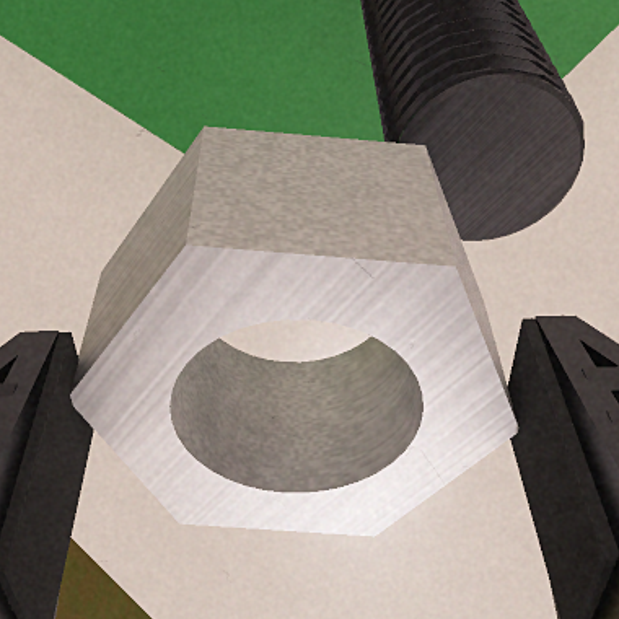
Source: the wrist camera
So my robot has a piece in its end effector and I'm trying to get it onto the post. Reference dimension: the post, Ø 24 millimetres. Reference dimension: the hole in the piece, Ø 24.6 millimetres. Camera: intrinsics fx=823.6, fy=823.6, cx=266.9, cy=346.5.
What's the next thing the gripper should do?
Move the piece 24.6 mm right and 1.6 mm to the near side. Then push it straight on.
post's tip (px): (488, 166)
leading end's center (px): (294, 285)
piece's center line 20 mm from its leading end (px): (296, 412)
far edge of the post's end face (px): (493, 238)
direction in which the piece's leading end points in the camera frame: [0.02, -0.68, 0.74]
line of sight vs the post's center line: 32.5°
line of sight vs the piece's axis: 38.3°
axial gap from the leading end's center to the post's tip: 14.6 mm
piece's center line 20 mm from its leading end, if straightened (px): (295, 411)
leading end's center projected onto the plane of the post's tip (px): (294, 215)
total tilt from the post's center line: 0.3°
